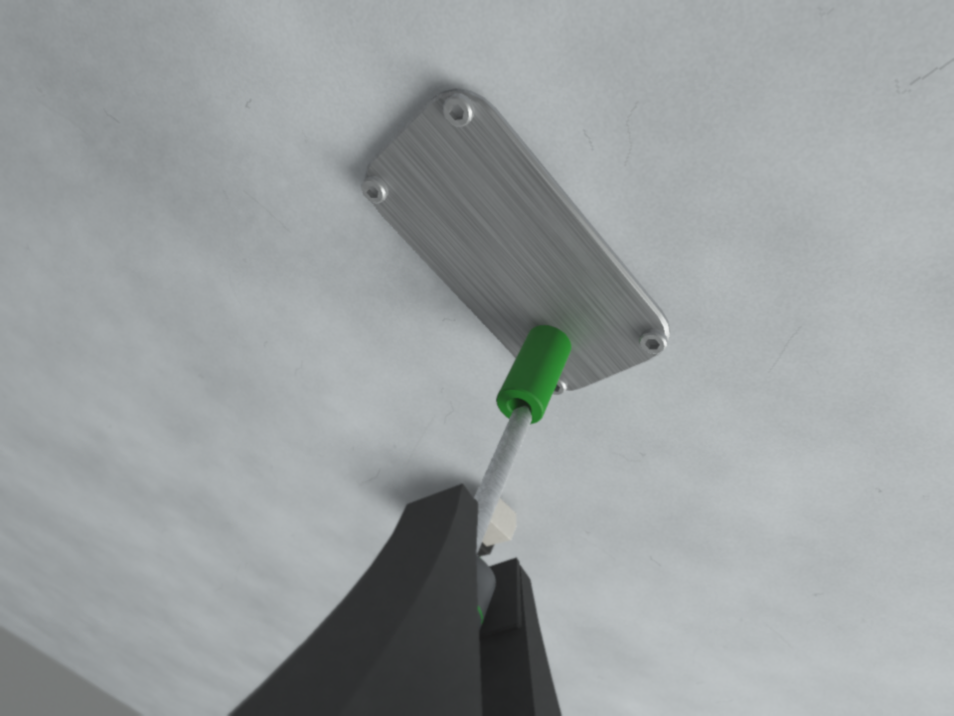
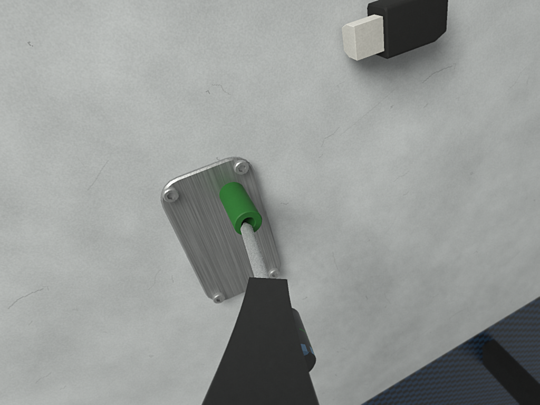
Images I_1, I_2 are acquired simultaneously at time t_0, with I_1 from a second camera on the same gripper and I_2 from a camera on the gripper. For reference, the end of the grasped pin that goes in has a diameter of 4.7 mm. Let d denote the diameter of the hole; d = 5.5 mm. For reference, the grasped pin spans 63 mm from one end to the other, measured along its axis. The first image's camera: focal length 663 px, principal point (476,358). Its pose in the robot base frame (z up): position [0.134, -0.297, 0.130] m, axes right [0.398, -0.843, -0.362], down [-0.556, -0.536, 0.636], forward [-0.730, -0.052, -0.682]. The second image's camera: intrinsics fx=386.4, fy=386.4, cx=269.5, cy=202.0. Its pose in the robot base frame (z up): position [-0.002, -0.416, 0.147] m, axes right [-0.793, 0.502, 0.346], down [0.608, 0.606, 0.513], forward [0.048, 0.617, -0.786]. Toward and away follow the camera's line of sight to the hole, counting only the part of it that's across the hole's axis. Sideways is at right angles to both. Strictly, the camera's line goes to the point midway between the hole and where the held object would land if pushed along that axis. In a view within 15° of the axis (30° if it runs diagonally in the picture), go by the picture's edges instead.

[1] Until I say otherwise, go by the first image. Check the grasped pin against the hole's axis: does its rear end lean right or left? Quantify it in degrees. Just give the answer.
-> Right, 1°
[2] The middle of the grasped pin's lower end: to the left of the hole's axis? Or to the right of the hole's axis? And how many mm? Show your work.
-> Tip at (525,408), hole at (519,407)
Gap along the axis ≈ 0.3 mm
Pushed straight in, it lands at (525,407)
Its miss has a component of 5.8 px right
Scale that way ≈ 4.29 px/mm
Offset = 5.8 / 4.29 = 1.4 mm
Final answer: Right, 1.4 mm
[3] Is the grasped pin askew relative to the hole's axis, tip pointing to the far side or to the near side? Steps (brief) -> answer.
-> Tip at (525,408)
30 mm back along its center line: (485,501)
If it were straight, that would be at (478,510)
The difference has a component of 10.0 px to the near side
At about 2.69 px/mm, that's 10.0 / 2.69 = 3.7 mm
Its rear end leans asin(3.7 / 30) = 7° that way, so its tip points to the far side
Final answer: Far side
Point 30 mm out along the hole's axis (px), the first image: (472,508)
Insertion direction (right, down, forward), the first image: [0.36, -0.64, 0.68]
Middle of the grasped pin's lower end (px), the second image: (245,224)
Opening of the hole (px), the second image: (248,223)
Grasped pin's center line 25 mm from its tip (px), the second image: (259,269)
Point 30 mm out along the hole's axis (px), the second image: (275,272)
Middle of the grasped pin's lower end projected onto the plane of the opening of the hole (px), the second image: (244,223)
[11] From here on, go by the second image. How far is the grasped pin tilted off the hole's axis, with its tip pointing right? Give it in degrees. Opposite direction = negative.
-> 7
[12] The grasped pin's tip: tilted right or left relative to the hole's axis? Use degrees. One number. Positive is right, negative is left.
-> 7
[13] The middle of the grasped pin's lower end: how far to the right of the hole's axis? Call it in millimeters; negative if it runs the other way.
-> -1.3
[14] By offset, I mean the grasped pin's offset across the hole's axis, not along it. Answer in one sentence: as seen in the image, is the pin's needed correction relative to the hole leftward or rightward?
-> Its needed correction is rightward.
